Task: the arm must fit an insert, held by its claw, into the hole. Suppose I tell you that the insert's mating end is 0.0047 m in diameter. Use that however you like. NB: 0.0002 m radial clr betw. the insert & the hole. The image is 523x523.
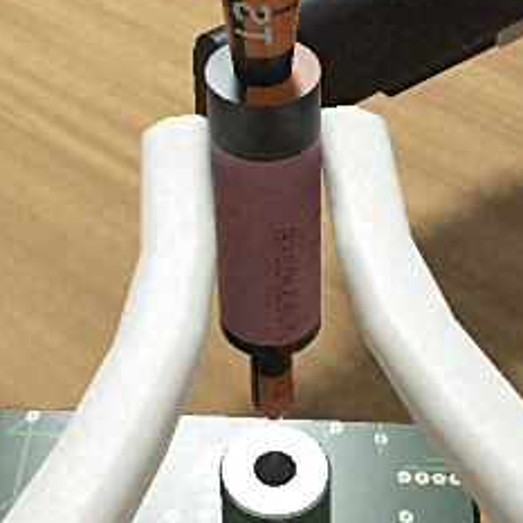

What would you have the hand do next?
It's lined up and straight, so slide it straight in.
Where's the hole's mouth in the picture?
(274, 468)
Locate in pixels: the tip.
(272, 413)
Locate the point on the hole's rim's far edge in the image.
(274, 450)
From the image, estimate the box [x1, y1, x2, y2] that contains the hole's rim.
[252, 450, 297, 487]
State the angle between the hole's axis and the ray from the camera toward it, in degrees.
38
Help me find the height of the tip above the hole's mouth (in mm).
9.4
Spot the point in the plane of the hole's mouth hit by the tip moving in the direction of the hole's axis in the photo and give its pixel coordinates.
(274, 468)
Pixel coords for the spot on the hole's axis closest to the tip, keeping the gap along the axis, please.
(273, 413)
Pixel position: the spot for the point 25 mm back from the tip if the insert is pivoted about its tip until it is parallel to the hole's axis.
(267, 249)
